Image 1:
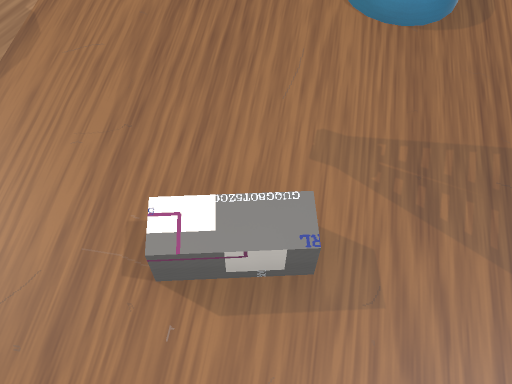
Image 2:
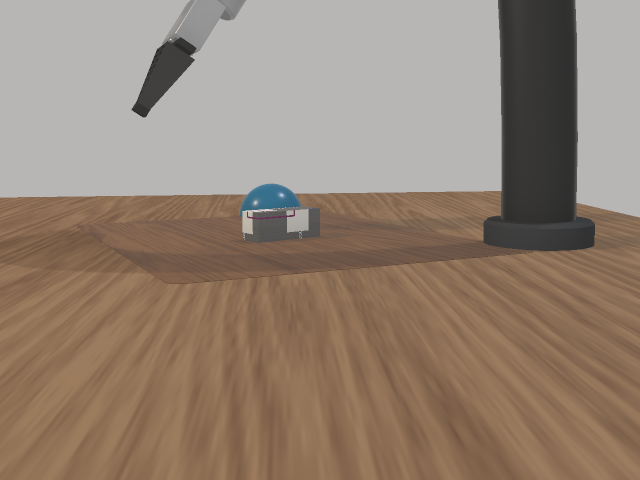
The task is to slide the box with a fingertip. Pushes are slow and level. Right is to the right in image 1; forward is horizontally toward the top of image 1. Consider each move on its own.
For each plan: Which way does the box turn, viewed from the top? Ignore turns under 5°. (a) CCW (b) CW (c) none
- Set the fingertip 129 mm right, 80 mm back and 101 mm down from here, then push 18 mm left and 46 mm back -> b
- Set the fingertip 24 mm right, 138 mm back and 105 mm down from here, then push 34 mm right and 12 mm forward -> c
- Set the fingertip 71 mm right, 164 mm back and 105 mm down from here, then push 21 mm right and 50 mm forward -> a
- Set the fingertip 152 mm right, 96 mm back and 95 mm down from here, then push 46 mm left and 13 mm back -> c
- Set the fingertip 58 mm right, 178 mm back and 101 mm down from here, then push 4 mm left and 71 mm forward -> b
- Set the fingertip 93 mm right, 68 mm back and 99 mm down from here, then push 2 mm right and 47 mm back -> b
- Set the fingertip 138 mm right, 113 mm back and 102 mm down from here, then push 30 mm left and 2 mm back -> c
